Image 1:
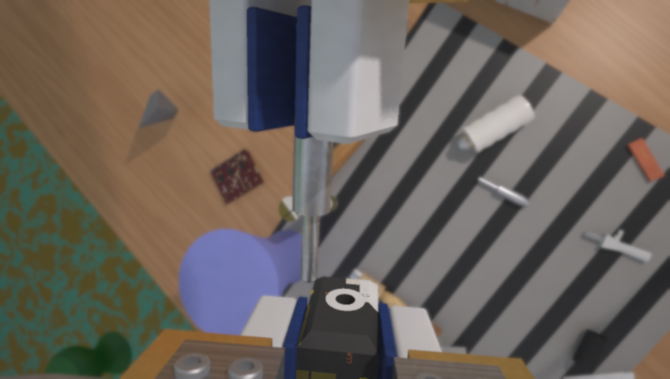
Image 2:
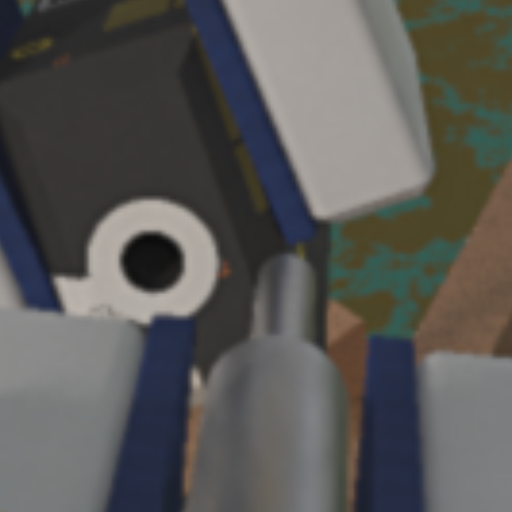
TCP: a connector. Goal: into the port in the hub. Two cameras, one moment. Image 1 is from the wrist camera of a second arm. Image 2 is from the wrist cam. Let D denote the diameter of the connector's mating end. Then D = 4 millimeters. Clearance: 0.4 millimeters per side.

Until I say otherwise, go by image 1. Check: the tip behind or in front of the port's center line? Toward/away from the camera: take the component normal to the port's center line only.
Behind
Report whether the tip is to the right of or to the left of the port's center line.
Left
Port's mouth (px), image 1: [345, 299]
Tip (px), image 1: [308, 279]
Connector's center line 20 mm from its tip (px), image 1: [311, 201]
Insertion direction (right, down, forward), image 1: [-0.05, 0.96, 0.29]
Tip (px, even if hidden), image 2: [287, 278]
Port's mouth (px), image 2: [152, 261]
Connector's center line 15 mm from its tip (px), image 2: [278, 379]
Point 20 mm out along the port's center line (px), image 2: [118, 396]
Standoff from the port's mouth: 2.6 mm
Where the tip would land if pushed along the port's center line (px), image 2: [288, 262]
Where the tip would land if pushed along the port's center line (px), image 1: [308, 289]
